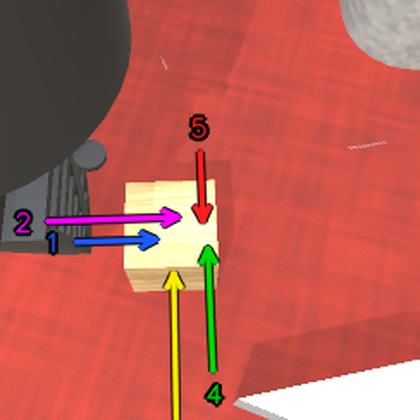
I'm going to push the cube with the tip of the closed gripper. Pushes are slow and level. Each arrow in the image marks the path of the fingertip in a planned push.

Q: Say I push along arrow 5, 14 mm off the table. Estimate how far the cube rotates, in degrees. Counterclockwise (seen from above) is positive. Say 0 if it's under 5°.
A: -19
